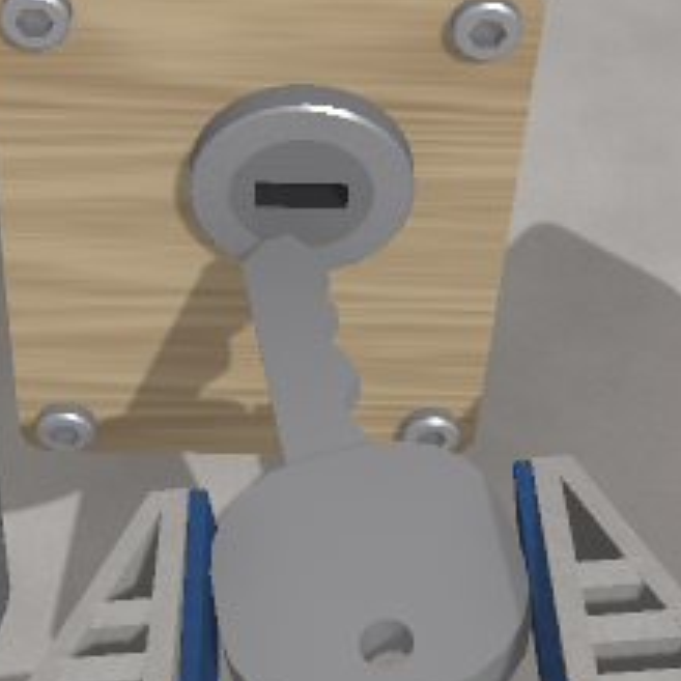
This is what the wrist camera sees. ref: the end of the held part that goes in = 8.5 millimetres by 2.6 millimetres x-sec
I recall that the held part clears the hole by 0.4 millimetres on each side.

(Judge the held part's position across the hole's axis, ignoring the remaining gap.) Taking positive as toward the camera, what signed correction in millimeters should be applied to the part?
+6.6 mm
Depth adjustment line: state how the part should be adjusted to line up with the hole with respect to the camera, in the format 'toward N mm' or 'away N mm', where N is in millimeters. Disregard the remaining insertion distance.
toward 6.6 mm
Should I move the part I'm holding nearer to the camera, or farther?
I should move it nearer.
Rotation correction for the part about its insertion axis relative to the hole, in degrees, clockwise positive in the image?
+10
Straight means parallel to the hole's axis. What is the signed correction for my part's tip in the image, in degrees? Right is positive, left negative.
9°
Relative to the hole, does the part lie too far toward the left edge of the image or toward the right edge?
It lies too far toward the left edge.
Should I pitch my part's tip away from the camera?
No.
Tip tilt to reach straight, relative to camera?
7° toward the camera.
